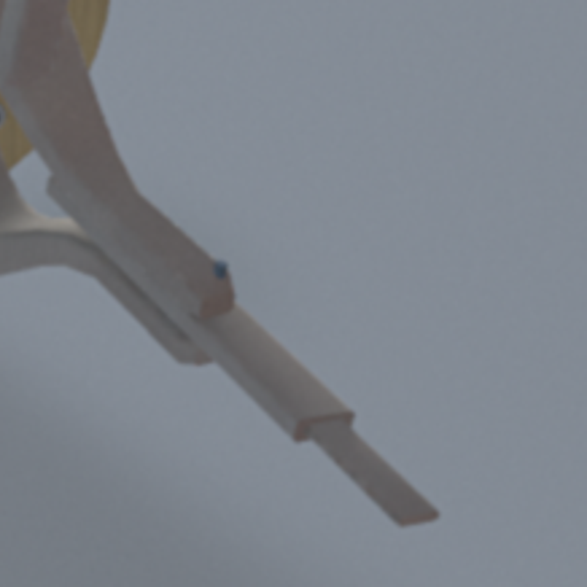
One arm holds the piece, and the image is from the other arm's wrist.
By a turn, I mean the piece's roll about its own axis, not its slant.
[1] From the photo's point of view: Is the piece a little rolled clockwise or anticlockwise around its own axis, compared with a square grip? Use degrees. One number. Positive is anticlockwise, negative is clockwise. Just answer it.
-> -6
